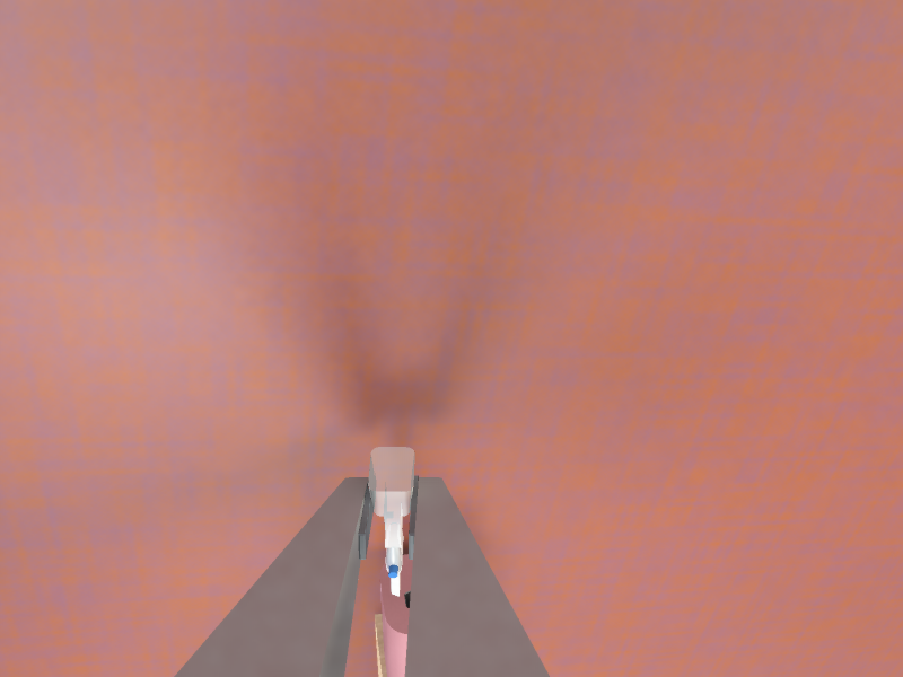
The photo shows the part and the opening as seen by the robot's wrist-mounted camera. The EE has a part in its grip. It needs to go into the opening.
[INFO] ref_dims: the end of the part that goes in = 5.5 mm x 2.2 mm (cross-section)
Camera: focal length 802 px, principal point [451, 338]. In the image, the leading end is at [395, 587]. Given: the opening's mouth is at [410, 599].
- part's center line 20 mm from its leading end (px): [394, 541]
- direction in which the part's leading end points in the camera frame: [-0.02, 0.78, 0.62]
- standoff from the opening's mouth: 4.0 mm
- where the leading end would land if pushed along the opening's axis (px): [396, 597]

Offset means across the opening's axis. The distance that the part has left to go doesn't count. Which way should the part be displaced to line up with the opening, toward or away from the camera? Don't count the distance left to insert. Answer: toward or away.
toward

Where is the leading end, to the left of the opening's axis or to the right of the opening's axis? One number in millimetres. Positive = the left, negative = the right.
+3.9

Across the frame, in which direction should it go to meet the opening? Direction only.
right

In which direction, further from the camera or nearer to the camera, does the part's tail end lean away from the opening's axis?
nearer

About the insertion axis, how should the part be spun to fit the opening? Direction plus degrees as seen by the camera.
CCW 9.7°

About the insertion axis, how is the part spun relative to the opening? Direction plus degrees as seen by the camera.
CW 9.7°
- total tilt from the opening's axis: 2.6°
